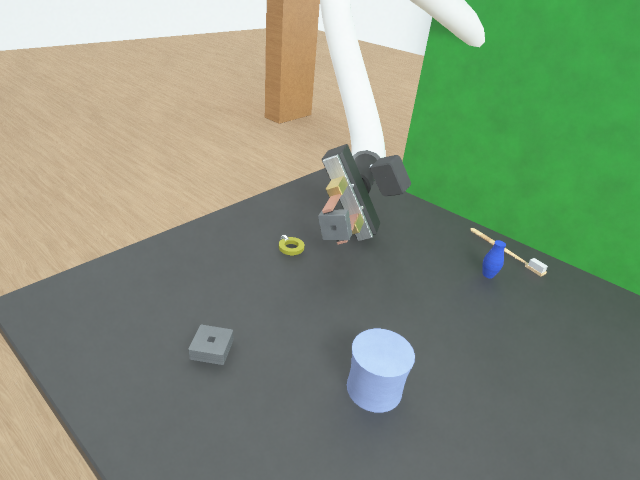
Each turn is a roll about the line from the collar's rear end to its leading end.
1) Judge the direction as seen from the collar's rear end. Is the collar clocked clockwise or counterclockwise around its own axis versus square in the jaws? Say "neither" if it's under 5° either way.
counterclockwise
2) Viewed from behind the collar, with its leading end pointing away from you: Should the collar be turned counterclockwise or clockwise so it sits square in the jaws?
clockwise
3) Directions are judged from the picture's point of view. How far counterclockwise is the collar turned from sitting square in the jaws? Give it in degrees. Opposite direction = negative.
-14
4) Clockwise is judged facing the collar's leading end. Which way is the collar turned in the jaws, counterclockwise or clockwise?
clockwise
